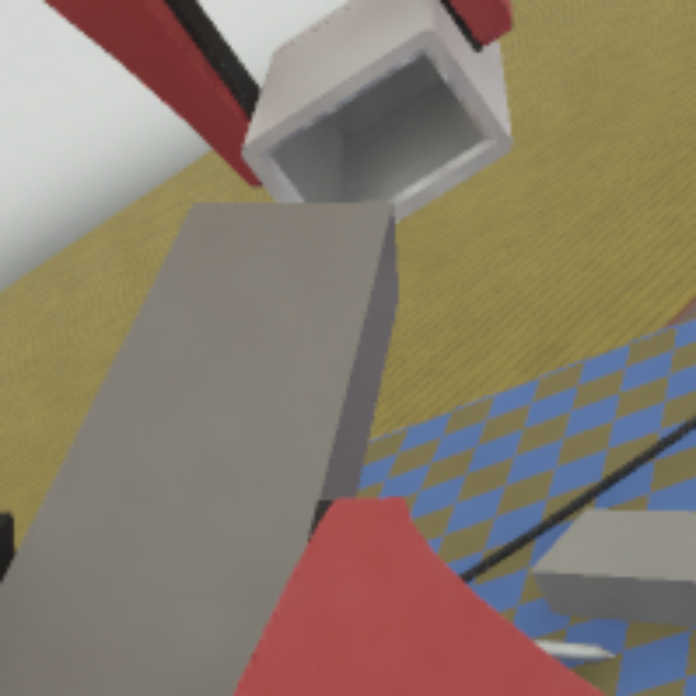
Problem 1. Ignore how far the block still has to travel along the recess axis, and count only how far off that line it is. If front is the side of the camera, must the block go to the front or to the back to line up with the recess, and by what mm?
To the front, 1.0 mm.
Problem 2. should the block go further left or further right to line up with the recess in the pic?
further right
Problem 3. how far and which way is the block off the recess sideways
6.3 mm left
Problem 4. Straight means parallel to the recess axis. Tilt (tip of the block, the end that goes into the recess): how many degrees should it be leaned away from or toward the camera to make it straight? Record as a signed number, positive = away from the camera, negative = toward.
5°
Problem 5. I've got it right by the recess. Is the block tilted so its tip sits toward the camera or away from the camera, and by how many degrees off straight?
Tip toward the camera, 5°
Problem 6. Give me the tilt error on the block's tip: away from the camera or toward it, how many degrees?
Toward the camera, 5°
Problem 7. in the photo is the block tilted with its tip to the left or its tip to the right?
right
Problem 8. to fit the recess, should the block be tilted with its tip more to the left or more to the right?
left
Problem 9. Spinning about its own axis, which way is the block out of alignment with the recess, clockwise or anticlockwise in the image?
It's out clockwise.
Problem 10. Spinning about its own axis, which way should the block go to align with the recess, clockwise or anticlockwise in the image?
It should go anticlockwise.
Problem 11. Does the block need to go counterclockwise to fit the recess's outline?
Yes
